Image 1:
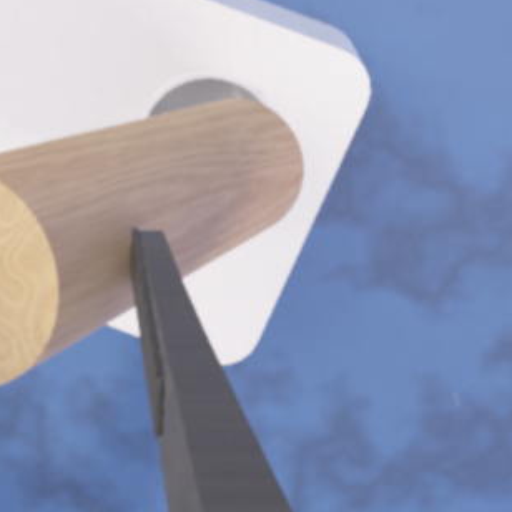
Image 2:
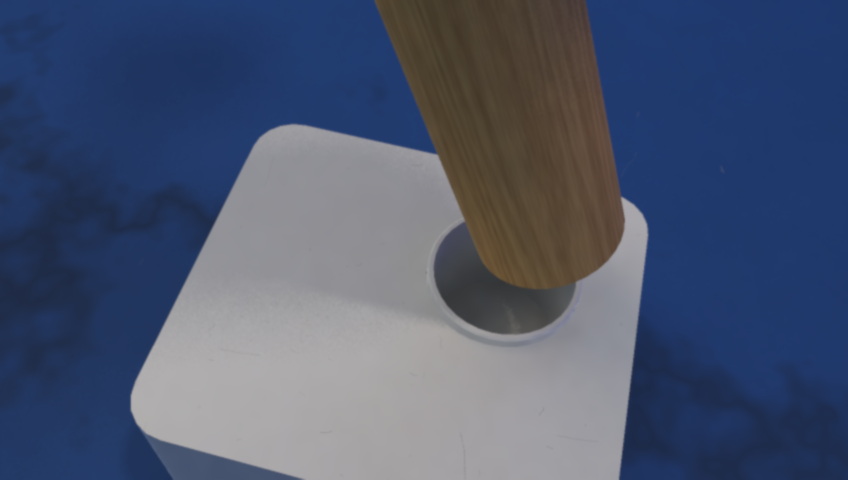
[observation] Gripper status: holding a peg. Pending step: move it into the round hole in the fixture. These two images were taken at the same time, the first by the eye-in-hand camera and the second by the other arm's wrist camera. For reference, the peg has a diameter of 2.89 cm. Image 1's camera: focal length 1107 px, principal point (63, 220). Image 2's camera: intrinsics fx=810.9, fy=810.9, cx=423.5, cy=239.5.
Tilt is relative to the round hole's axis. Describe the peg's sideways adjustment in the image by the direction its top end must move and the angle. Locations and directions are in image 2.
Right, 20.2°

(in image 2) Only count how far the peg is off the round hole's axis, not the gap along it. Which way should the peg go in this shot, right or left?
It should go left.

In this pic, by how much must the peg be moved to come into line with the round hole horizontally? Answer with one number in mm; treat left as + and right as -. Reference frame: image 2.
+6.2 mm
